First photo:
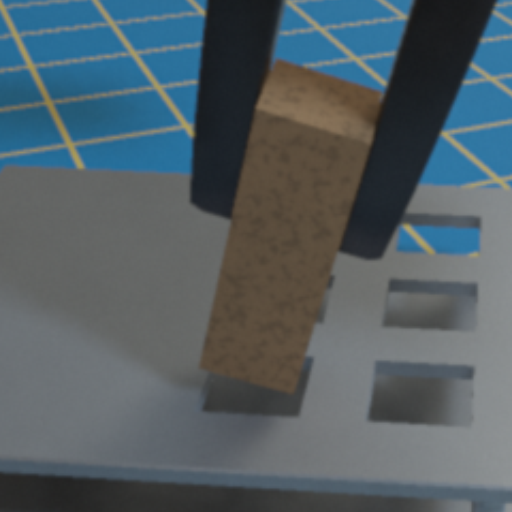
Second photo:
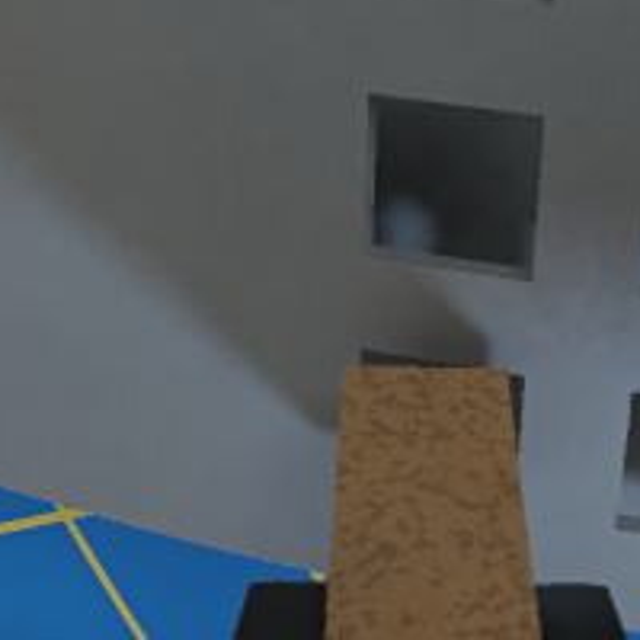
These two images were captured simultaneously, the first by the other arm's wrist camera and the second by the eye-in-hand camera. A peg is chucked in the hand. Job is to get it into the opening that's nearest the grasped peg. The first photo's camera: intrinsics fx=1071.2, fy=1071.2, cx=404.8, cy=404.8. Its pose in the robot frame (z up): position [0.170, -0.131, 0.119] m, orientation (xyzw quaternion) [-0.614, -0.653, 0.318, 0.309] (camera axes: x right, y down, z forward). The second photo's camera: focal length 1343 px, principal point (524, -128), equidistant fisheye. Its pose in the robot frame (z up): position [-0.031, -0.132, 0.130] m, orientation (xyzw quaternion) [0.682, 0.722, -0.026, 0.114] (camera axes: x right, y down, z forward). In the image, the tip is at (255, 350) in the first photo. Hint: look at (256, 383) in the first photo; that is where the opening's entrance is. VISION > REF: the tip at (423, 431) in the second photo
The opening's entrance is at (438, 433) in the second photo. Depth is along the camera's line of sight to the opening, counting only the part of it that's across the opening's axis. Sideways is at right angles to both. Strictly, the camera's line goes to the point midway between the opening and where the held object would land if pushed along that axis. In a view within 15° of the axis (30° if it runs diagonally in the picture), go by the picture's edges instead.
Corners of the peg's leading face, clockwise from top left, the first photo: (218, 309), (307, 334), (293, 394), (198, 368)
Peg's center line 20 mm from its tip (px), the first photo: (282, 247)
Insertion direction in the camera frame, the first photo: [-0.01, 0.80, 0.61]
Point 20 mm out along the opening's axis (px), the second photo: (376, 549)
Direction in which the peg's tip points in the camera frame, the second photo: [-0.08, -0.21, 0.97]
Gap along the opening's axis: 4 mm
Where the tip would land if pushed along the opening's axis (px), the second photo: (435, 410)
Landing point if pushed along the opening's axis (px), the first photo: (257, 373)
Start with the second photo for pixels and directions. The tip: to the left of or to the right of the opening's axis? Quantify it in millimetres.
1 mm left
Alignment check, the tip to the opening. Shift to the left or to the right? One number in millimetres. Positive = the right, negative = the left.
1
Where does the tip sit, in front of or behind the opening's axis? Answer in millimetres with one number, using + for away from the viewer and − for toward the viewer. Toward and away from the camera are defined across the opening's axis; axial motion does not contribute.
-2
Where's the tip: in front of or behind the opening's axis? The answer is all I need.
In front
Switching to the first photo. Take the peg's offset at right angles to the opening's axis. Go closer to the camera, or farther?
Closer.
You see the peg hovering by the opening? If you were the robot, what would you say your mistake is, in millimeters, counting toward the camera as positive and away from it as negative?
-3 mm
